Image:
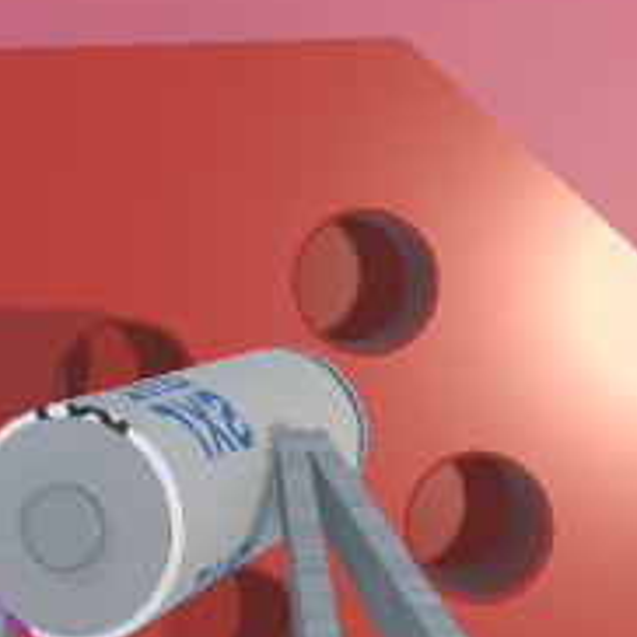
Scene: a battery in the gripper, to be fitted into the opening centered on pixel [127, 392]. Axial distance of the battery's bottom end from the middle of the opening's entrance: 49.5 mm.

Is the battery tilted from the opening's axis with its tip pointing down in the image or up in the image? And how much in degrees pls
1° up

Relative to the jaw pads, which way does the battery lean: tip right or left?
right

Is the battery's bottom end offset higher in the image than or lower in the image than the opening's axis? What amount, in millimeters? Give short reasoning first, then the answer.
Tip at [284, 432], opening at [127, 392]
Gap along the axis ≈ 49.5 mm
Pushed straight in, it lands at [244, 387]
Its miss has a component of 4.3 px up in the image
Scale that way ≈ 9.3 px/mm
Offset = 4.3 / 9.3 = 0.5 mm
Answer: 0.5 mm higher

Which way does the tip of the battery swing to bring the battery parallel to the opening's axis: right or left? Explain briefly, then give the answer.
Tip at [284, 432]
50 mm back along its center line: [68, 526]
If it were straight, that would be at [360, 518]
The difference has a component of 290.1 px left
At about 16.92 px/mm, that's 290.1 / 16.92 = 17.1 mm
Its tail end leans asin(17.1 / 50) = 20° that way, so its tip points right
Answer: left
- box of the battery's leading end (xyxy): [203, 346, 367, 519]
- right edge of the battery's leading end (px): [367, 436]
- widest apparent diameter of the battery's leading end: 174 px
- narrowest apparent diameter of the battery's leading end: 162 px
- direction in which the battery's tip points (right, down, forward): [0.33, 0.11, 0.94]
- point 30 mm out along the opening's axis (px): [129, 417]
